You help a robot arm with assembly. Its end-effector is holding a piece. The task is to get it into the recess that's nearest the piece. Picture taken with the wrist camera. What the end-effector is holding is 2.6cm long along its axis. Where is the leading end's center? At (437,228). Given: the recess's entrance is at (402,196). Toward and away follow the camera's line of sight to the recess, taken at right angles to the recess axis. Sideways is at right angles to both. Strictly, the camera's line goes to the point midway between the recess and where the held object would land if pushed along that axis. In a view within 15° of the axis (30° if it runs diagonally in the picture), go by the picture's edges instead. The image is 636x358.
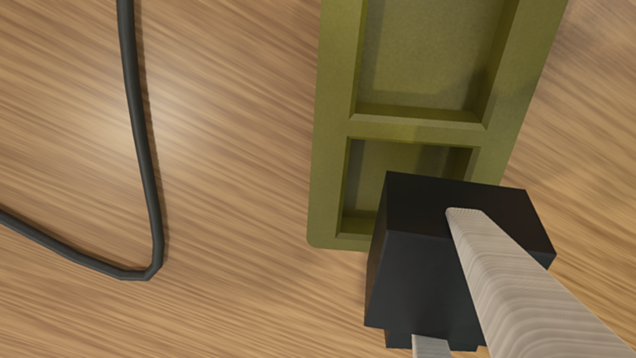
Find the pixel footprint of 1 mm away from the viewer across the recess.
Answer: 2.4

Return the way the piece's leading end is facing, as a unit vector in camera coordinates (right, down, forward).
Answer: [0.14, -0.58, 0.80]

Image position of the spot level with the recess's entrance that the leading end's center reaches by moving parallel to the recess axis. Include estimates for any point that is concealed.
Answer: (427,197)

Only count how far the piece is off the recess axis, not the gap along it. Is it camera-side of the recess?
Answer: No.

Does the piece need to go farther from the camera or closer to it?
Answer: Closer to the camera, by 3 mm.

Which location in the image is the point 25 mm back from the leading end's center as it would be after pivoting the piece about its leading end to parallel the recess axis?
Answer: (458,291)

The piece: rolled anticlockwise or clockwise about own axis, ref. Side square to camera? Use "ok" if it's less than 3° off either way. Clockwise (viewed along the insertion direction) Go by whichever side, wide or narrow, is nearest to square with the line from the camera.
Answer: clockwise

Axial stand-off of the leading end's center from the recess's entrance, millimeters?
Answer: 17 mm

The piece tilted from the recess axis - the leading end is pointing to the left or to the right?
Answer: right

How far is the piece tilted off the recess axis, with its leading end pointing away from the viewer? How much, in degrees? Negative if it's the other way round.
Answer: -1

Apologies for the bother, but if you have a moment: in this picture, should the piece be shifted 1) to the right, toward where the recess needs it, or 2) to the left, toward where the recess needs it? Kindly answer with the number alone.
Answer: 2

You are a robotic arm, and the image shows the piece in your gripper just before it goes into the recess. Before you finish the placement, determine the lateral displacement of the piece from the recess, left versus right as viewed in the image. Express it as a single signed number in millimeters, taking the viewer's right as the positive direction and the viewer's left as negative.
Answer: +8 mm

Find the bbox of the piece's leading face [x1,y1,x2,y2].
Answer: [368, 171, 521, 277]
